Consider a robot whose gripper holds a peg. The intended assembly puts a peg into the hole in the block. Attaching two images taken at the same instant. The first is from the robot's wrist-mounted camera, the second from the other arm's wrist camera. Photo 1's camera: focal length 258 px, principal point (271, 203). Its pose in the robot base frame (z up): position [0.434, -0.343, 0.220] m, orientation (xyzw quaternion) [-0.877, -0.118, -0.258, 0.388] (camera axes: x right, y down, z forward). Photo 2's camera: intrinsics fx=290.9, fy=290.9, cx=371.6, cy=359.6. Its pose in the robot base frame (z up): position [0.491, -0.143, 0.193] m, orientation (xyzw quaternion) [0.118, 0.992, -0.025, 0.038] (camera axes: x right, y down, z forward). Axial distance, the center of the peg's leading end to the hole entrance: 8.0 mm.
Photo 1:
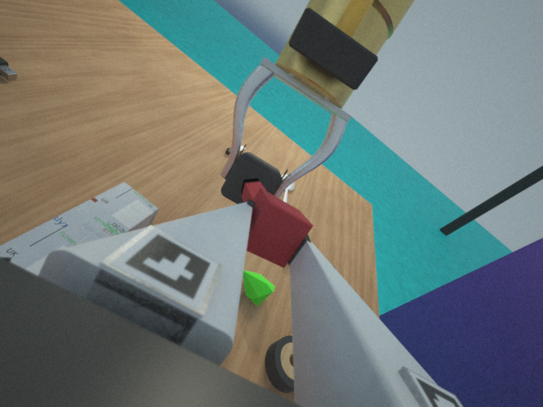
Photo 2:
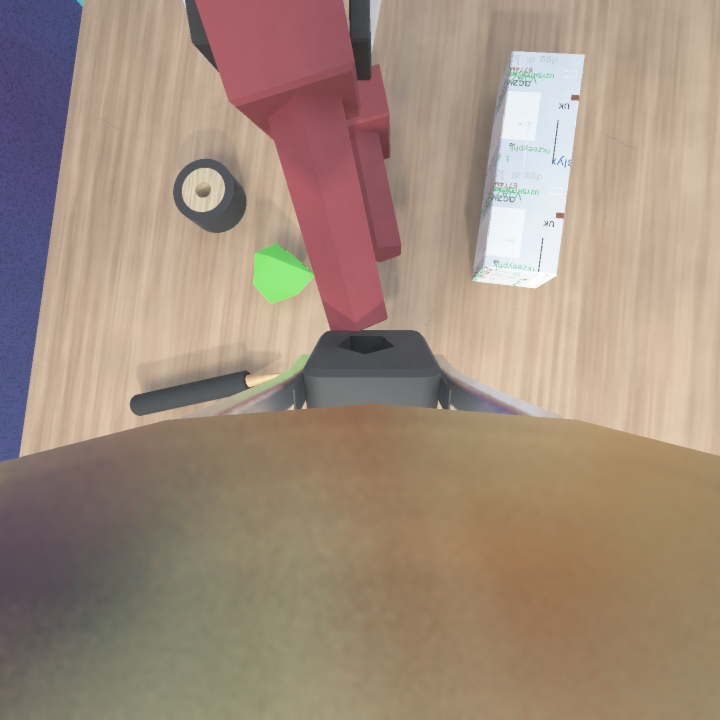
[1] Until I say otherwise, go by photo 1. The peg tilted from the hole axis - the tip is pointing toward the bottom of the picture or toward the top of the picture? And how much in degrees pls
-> up, 6°

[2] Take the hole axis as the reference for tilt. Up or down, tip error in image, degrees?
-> Up 6°

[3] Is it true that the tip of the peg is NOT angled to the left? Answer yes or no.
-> no

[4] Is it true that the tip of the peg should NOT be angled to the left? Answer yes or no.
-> yes

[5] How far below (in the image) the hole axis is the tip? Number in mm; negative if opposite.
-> 1
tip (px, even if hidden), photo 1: (253, 191)
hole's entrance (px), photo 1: (251, 188)
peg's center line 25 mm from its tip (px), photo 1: (257, 200)
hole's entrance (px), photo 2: (365, 343)
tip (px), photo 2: (359, 322)
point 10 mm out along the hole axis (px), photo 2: (365, 317)
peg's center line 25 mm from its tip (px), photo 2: (342, 253)
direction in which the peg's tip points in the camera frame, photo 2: [0.22, 0.89, 0.39]
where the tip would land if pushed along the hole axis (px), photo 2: (360, 343)
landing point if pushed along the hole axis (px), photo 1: (253, 190)
